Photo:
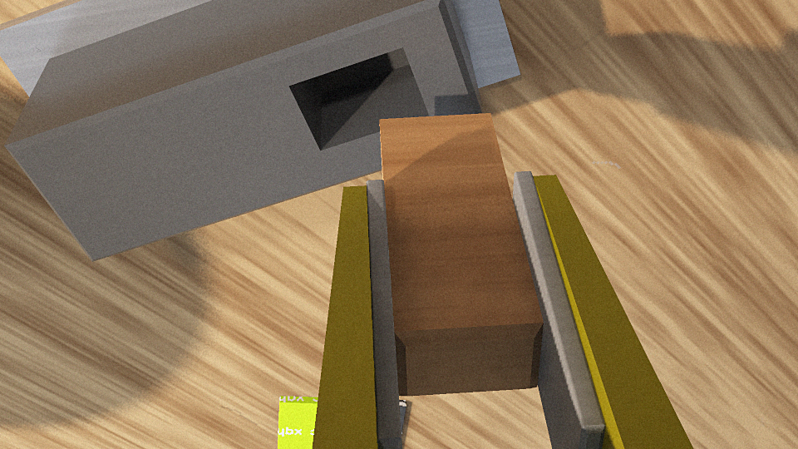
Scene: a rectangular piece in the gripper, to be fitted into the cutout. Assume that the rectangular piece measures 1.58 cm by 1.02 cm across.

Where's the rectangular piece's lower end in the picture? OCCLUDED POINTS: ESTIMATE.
(434, 141)

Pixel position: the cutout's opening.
(360, 101)

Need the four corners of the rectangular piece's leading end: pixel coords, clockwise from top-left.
(387, 121), (481, 116), (480, 161), (389, 166)

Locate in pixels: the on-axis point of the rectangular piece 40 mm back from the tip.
(464, 339)

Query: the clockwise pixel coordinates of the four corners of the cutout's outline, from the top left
(288, 85), (403, 47), (429, 115), (320, 150)

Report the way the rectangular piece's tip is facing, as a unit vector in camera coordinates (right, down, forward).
[-0.05, -0.62, 0.78]

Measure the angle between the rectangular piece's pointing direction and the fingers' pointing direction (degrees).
0°

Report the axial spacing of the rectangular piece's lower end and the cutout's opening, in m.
0.0084 m

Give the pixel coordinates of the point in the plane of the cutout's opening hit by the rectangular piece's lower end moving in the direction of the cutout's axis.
(429, 111)

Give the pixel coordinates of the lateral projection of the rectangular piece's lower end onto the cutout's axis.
(361, 131)

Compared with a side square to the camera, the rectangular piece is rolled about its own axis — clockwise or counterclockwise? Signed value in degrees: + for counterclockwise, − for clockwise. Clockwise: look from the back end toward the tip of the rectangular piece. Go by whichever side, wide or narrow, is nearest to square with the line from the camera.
-7

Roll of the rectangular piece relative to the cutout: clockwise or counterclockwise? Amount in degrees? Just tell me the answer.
Clockwise, 17°

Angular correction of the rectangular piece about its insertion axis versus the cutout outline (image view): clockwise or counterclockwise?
counterclockwise

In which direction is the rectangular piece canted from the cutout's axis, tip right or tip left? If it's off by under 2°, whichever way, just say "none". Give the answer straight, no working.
none

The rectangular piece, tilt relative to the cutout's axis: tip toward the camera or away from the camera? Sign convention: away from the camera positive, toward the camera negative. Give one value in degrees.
0

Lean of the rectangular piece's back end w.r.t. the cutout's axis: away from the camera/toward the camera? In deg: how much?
0°

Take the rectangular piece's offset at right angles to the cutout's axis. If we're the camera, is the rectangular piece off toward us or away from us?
away from us

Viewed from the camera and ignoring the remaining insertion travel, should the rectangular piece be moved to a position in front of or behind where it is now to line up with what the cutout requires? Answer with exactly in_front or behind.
in_front

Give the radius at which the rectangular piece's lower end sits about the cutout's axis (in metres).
0.0109 m
